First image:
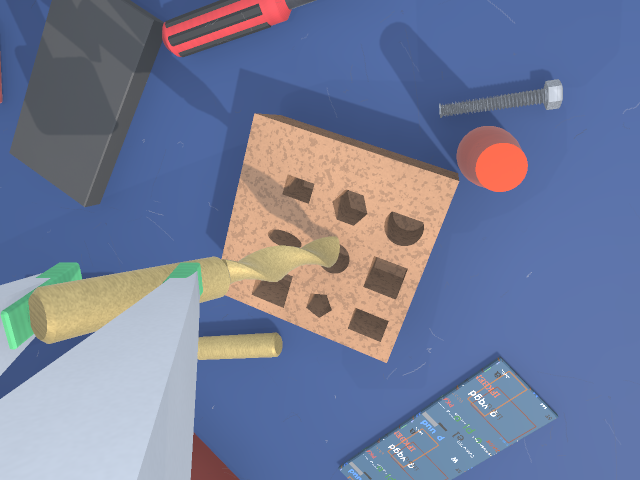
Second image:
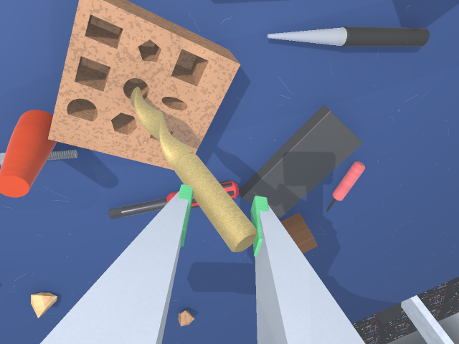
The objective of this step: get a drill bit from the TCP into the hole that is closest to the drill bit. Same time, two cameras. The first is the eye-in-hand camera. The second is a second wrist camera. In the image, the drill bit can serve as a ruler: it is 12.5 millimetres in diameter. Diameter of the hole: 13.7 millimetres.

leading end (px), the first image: x=333, y=250
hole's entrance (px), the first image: x=333, y=258
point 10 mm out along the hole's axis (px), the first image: x=327, y=265
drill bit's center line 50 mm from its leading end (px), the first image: x=243, y=271
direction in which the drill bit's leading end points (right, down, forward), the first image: [0.59, -0.11, 0.80]
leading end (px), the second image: x=135, y=96
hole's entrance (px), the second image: x=136, y=90
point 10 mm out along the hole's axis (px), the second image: x=136, y=97
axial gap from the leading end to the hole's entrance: 1.2 mm
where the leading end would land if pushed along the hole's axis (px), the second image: x=135, y=95
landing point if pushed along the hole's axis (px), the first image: x=334, y=250
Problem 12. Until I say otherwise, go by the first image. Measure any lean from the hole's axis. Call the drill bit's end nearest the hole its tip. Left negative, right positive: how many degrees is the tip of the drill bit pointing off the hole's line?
20.9°
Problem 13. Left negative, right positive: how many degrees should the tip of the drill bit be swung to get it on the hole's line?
-20.9°
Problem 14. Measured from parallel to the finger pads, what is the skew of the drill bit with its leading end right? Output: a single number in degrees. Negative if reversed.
36.4
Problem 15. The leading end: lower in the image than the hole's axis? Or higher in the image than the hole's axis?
higher
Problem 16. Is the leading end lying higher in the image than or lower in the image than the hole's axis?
higher
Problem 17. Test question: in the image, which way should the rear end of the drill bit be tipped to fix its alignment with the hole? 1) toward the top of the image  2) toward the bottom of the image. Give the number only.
2
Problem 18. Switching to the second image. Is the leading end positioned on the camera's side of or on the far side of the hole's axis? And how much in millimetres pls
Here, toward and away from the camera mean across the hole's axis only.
far side, 3.6 mm
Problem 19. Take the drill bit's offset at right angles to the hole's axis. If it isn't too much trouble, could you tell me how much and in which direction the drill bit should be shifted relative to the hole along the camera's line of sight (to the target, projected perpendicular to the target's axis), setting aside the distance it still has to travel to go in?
3.6 mm toward the camera
